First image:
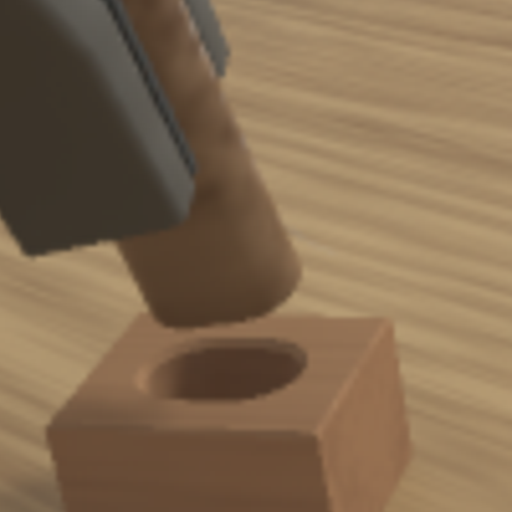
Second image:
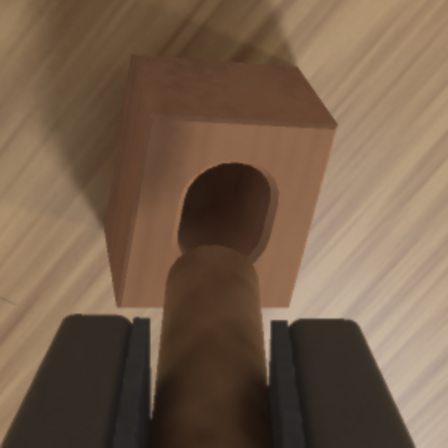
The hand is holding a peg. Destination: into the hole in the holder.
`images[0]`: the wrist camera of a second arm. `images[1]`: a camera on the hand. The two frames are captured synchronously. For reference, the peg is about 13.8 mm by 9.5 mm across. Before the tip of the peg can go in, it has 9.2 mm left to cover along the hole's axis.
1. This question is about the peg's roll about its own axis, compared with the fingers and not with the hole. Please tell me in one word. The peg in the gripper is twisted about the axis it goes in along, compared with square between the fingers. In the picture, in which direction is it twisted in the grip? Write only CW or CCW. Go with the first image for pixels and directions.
CW

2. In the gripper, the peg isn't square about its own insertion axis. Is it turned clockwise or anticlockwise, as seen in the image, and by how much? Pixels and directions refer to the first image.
clockwise, 5°

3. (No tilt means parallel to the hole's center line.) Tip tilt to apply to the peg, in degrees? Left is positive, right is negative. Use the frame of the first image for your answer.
+12°

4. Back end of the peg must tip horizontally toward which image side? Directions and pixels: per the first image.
Right

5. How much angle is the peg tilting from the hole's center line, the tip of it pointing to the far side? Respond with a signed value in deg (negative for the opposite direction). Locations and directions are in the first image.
10

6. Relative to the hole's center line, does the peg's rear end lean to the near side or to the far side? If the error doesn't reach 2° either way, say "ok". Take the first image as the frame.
near side

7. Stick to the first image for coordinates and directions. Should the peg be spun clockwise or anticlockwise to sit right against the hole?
clockwise

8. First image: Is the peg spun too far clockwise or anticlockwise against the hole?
anticlockwise

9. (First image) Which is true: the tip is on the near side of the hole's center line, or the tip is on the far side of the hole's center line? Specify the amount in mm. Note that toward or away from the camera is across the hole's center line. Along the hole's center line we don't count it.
near side, 4 mm

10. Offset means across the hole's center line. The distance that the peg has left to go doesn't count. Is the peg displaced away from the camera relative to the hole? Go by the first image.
No

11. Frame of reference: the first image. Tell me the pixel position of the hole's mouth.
[221, 368]

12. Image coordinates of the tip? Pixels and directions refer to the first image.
[228, 292]

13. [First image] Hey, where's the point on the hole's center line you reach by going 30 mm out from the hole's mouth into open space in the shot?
[155, 47]

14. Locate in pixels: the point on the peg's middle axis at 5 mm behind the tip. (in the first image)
[206, 247]

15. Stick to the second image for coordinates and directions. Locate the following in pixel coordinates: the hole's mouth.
[225, 220]

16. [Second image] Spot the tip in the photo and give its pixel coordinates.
[210, 302]

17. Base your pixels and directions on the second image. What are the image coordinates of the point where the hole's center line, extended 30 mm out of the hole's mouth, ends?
[310, 444]

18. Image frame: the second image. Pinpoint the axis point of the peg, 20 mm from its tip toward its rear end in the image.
[208, 444]

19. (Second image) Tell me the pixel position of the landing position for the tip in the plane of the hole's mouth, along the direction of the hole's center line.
[193, 246]

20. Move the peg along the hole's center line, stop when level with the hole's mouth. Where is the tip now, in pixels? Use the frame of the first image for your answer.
[247, 386]
